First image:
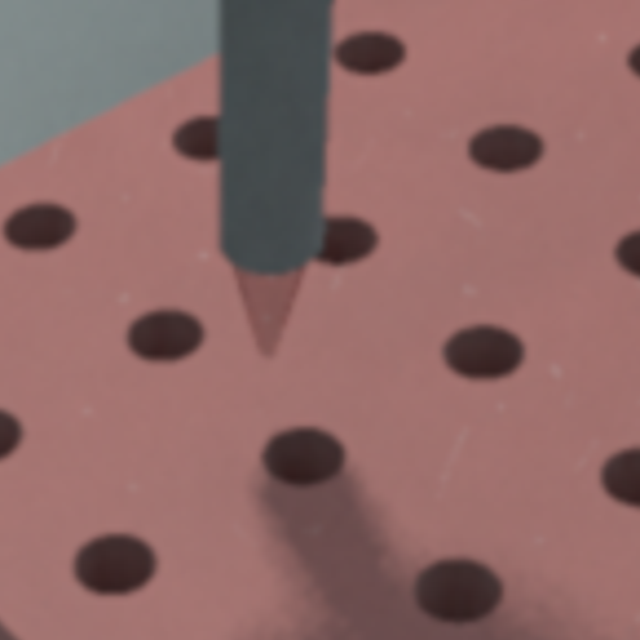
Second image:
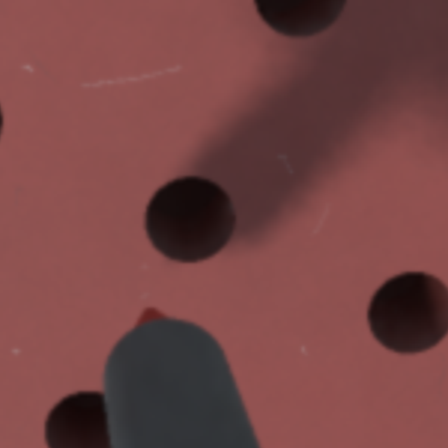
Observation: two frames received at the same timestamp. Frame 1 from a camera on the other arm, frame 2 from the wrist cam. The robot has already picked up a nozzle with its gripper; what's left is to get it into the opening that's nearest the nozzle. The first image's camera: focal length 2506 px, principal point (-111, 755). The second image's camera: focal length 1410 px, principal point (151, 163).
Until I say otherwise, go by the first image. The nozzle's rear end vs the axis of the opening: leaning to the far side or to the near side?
Near side

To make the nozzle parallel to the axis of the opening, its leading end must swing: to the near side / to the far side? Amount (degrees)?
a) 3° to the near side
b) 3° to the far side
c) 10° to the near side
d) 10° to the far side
a

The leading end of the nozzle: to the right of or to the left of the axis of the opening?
Left

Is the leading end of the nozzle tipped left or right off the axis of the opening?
Left

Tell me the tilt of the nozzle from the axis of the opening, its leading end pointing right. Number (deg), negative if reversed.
-2

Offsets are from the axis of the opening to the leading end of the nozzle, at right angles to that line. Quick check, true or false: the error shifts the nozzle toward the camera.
False

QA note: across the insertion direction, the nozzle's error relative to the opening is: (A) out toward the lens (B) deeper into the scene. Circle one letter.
B

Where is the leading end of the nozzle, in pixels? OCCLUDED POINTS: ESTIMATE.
(267, 351)

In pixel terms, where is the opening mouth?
(303, 456)

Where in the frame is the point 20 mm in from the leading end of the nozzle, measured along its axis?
(270, 212)

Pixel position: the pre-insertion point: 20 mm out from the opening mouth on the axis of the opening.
(303, 317)

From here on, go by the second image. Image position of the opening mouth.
(190, 219)

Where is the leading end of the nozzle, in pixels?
(150, 315)

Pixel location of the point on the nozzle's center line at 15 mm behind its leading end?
(165, 372)

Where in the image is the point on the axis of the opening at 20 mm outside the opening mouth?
(207, 290)

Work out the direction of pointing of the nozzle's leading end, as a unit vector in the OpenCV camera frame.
[-0.08, -0.22, 0.97]

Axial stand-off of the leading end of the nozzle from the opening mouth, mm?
8.9 mm

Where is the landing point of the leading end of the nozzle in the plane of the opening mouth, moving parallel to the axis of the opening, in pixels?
(146, 282)

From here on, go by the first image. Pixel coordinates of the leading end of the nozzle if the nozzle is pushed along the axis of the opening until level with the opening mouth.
(268, 411)

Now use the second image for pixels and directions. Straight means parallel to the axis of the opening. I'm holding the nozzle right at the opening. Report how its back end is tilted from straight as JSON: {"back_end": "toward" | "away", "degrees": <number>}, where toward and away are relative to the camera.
{"back_end": "toward", "degrees": 2}

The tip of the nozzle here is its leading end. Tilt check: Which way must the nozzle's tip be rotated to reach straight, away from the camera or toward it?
The tip must be rotated 2° toward the camera.

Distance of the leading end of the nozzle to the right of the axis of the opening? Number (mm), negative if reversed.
-5.6

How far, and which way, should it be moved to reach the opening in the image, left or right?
5.6 mm right
